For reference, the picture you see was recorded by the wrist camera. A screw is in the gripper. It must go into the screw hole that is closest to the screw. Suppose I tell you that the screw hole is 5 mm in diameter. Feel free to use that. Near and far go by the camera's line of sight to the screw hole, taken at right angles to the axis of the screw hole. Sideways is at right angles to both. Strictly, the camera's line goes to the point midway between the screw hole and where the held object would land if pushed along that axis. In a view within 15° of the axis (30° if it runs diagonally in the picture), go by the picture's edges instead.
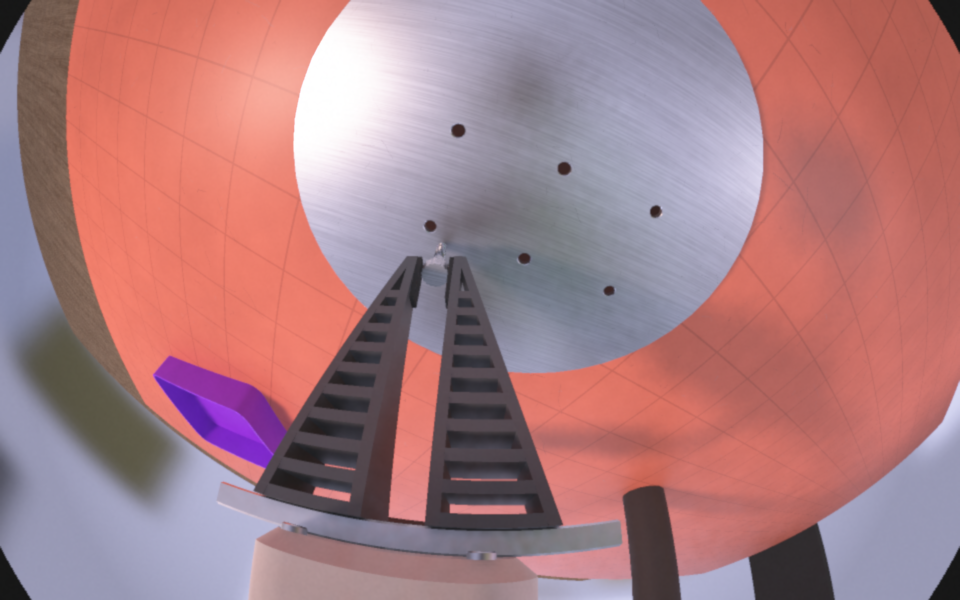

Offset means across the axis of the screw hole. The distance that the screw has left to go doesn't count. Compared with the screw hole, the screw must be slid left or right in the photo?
Left
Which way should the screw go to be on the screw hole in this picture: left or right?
left
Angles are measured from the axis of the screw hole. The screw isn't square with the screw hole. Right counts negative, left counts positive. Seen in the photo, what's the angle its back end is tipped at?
-6°
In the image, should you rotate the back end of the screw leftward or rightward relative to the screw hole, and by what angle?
Leftward, 6°
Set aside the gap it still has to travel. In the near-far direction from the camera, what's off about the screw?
It's too far from the camera.
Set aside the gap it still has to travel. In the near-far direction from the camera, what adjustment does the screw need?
Move it nearer the camera.
